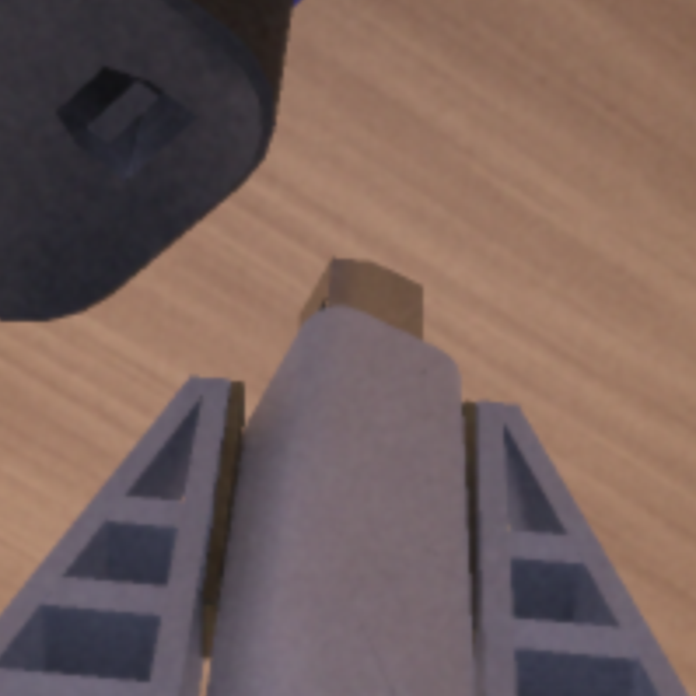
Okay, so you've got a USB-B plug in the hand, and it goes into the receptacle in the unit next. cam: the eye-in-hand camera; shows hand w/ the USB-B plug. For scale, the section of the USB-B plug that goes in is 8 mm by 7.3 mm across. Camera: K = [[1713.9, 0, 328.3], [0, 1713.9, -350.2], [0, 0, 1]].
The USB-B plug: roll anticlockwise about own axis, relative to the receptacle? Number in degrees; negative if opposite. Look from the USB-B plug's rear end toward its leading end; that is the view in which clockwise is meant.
+16.0
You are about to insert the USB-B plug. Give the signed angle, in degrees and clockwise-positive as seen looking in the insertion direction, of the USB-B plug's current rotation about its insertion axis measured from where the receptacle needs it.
-16.0°
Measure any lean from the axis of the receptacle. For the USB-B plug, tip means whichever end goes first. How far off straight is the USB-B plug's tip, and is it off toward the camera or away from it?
11.7°, away from the camera
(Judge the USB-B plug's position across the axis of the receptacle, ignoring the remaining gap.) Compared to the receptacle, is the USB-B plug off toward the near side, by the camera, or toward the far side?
Toward the far side, 12.0 mm.
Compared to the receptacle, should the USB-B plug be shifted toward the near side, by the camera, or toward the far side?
Toward the near side, 12.0 mm.
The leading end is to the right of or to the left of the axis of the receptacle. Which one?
right
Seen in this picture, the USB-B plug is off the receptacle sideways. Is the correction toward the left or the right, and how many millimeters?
Toward the left, 20.2 mm
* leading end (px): (357, 303)
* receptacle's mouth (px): (120, 119)
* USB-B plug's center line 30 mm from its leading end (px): (341, 598)
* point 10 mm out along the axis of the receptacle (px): (95, 213)
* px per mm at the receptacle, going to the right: 13.1
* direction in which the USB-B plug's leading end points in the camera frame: [0.05, -0.23, 0.97]
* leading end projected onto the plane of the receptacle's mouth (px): (359, 278)
